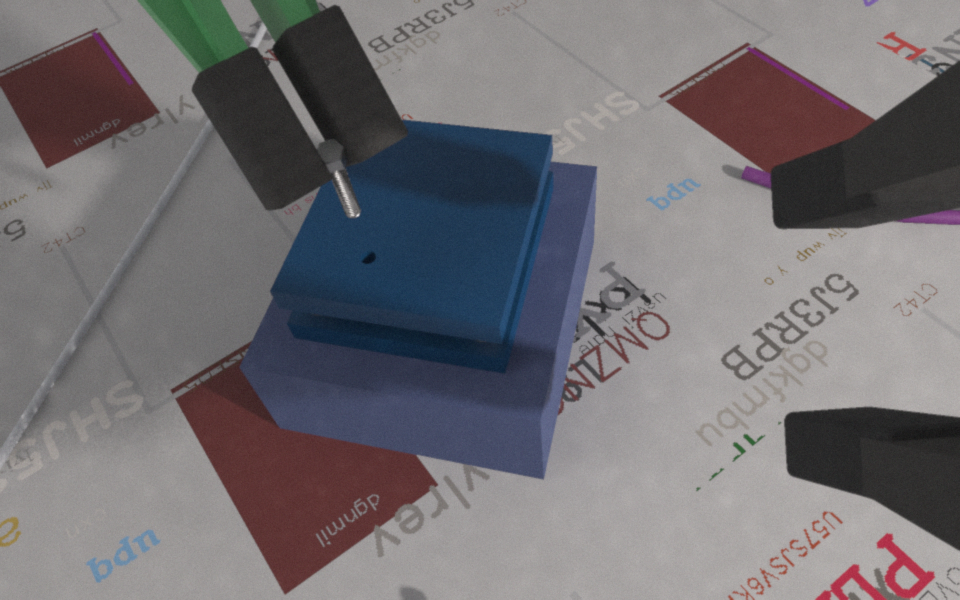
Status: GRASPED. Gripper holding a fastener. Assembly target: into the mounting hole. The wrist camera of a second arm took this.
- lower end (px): (352, 211)
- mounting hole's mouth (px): (368, 257)
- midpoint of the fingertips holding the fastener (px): (337, 173)
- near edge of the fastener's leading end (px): (355, 218)
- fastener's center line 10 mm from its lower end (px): (341, 181)
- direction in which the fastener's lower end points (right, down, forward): [0.05, 0.42, 0.90]
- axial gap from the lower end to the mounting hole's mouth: 14 mm
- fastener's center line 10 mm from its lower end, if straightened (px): (340, 173)
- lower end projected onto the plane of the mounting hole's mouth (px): (368, 257)
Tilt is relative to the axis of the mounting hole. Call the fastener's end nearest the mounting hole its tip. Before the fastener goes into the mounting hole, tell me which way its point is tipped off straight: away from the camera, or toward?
Away
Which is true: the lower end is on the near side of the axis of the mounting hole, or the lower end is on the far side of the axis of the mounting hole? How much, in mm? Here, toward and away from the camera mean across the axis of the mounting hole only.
0 mm
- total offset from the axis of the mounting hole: 0 mm
